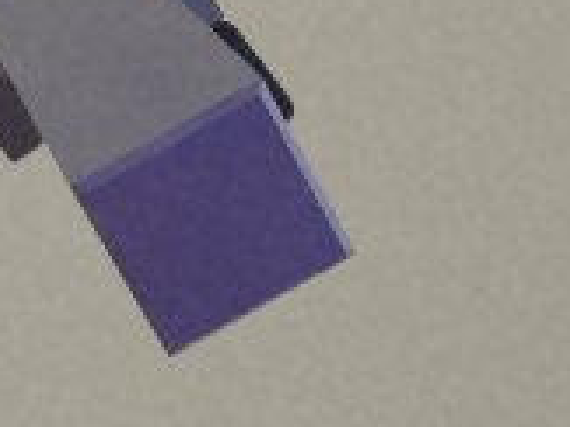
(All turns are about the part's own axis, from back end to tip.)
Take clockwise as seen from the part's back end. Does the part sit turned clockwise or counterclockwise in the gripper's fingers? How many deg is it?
Counterclockwise, 6 degrees
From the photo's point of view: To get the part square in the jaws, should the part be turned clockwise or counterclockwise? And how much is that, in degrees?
Counterclockwise, 6 degrees
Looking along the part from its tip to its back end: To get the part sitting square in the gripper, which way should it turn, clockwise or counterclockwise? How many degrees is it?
Counterclockwise, 6 degrees
